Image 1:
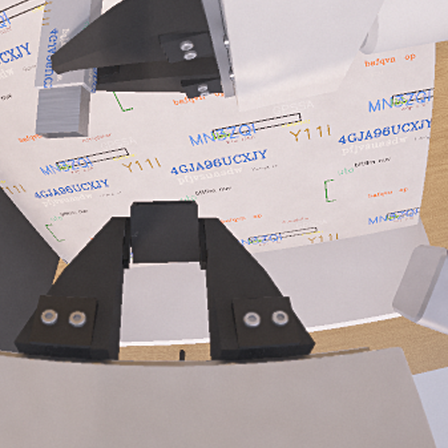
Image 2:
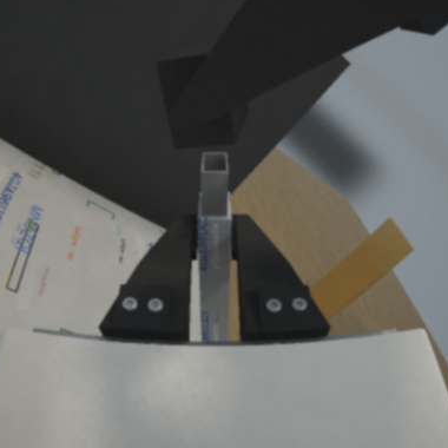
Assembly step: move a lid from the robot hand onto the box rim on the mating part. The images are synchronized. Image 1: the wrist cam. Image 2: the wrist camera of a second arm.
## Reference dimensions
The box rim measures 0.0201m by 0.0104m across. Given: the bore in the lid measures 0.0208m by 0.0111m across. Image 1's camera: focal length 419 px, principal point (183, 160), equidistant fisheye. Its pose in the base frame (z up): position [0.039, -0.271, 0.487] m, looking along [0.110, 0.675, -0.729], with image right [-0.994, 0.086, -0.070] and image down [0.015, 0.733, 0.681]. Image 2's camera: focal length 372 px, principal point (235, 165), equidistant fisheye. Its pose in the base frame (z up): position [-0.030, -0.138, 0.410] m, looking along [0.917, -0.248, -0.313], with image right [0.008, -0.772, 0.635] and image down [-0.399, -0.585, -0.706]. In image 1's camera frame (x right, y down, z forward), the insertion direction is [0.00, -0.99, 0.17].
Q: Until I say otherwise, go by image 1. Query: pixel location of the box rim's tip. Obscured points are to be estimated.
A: (61, 135)
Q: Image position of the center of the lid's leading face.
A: (164, 202)
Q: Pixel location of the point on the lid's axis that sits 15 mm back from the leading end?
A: (165, 241)
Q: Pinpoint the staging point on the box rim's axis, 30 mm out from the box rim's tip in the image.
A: (58, 206)
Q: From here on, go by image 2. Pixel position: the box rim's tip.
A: (214, 161)
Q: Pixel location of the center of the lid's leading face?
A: (215, 129)
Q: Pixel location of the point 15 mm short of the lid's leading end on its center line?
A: (205, 74)
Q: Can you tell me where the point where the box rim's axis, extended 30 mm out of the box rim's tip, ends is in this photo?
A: (215, 89)
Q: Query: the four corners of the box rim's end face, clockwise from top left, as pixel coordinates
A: (202, 152), (227, 152), (228, 172), (201, 172)
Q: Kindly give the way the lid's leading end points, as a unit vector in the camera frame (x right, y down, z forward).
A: [0.15, 0.90, 0.40]
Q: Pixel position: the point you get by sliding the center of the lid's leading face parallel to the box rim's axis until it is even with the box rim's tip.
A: (214, 220)
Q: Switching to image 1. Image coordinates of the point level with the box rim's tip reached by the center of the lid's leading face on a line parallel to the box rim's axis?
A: (164, 130)
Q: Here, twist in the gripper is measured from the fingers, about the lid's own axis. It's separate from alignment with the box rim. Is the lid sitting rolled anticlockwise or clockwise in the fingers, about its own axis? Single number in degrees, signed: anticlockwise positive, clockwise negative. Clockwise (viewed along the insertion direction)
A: -0.2
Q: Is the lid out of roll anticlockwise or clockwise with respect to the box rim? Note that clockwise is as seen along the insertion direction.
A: clockwise
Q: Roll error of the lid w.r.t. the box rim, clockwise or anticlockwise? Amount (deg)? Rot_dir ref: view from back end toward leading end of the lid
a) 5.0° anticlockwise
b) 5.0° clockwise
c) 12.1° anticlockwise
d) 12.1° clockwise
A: d
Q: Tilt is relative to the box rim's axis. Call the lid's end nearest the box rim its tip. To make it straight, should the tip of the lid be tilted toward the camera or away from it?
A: The tip should be tilted 9.8° away from the camera.
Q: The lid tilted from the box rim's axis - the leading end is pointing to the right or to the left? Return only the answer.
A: left
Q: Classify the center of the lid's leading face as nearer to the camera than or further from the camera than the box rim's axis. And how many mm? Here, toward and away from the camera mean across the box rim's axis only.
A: 15 mm nearer
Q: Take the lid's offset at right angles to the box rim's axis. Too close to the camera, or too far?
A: Too close.
